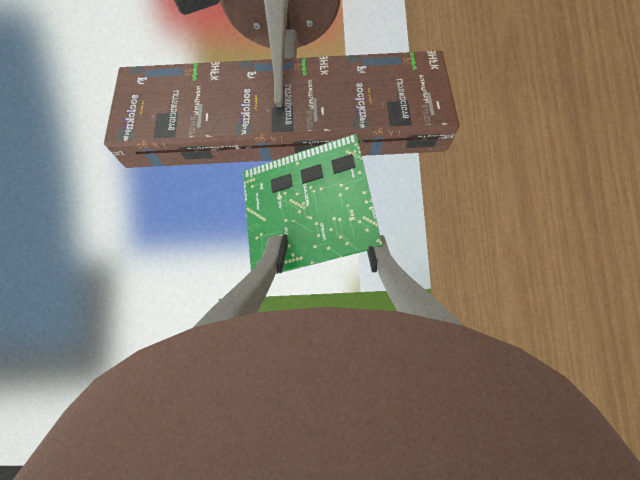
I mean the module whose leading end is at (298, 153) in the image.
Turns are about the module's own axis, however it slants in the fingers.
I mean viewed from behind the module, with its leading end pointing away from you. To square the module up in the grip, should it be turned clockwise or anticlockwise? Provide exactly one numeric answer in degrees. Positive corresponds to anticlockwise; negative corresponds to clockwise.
-17
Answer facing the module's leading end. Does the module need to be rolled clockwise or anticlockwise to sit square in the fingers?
Anticlockwise
